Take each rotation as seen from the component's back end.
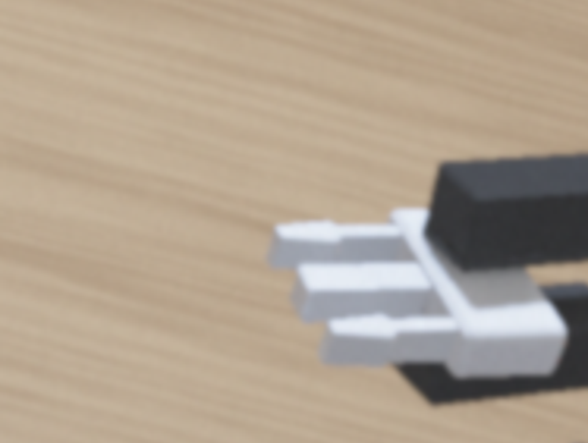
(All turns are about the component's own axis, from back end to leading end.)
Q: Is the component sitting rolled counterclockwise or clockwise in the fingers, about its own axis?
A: Counterclockwise
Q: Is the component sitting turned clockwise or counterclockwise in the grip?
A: Counterclockwise
